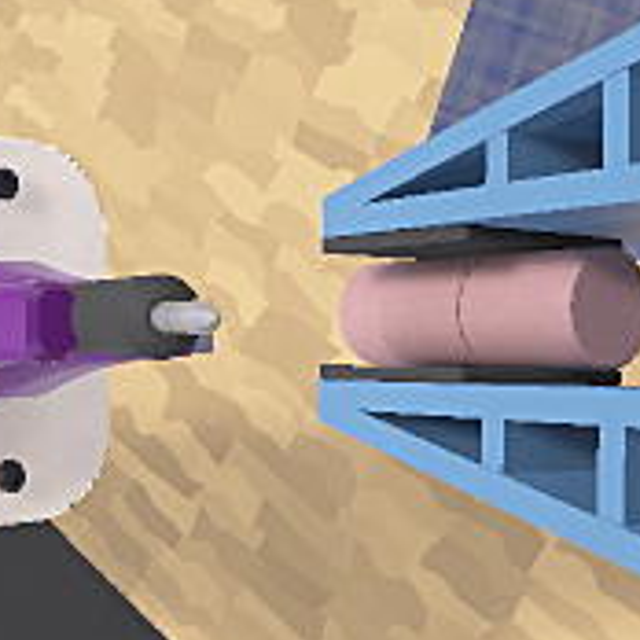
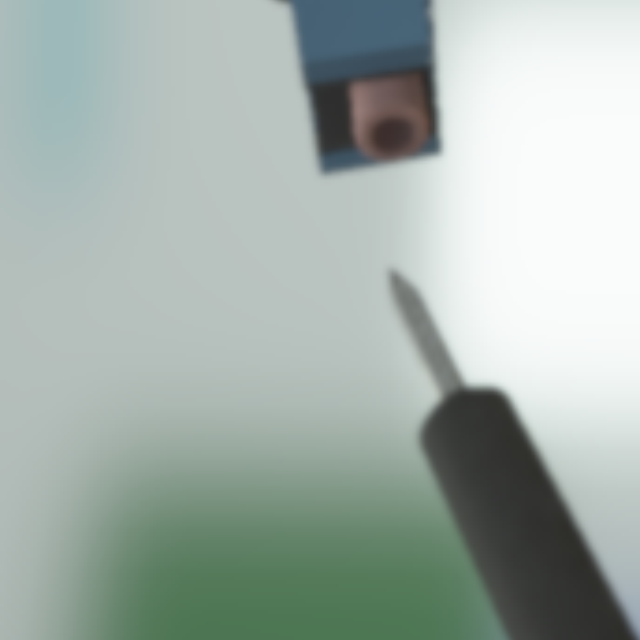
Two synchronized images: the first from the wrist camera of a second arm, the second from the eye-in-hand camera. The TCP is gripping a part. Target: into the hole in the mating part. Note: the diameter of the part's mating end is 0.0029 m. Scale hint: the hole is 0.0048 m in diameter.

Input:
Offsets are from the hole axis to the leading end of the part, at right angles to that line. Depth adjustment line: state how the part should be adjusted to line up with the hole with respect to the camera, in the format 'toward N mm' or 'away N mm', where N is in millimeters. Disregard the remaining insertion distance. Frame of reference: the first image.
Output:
away 2 mm
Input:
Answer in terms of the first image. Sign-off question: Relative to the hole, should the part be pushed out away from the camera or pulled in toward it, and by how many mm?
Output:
Out away from the camera, 2 mm
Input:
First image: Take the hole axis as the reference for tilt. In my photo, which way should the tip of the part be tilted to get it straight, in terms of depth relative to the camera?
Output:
Away from the camera
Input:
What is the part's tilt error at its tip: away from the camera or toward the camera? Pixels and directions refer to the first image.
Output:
The tip is off by 14° toward the camera.
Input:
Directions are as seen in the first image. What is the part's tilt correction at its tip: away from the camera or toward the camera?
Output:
The tip needs 14° away from the camera.
